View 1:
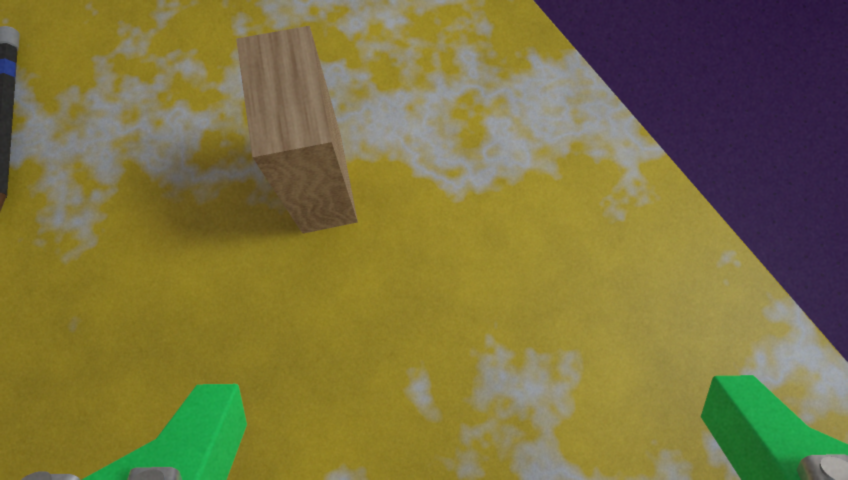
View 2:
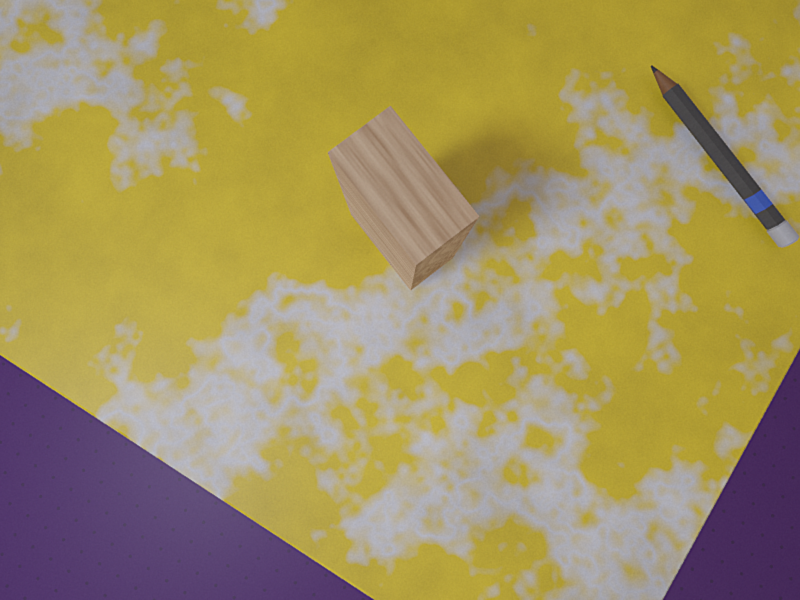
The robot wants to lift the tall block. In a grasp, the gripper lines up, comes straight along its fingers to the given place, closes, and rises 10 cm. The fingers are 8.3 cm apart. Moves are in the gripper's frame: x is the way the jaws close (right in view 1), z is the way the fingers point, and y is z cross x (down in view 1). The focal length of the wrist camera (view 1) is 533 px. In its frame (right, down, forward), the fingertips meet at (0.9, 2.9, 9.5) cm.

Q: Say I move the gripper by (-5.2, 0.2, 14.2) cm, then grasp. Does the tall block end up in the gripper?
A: Yes
